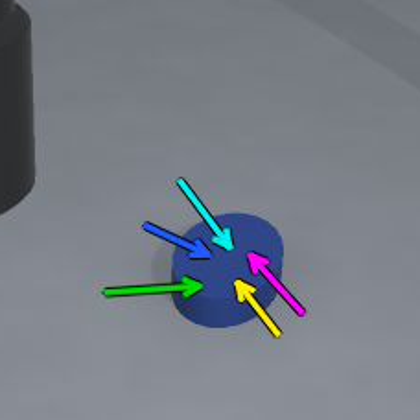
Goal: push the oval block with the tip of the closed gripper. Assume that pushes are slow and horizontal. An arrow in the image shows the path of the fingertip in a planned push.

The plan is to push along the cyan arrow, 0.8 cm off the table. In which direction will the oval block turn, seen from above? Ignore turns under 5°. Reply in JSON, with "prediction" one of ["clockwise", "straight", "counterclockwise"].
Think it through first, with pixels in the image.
The push goes from [180, 181] to [229, 246].
In the image, it goes mostly down.
The center of mass is at [227, 266].
The push's line passes right of the center of mass.
Pushing down, right of the center of mass, turns it clockwise.
Answer: {"prediction": "clockwise"}
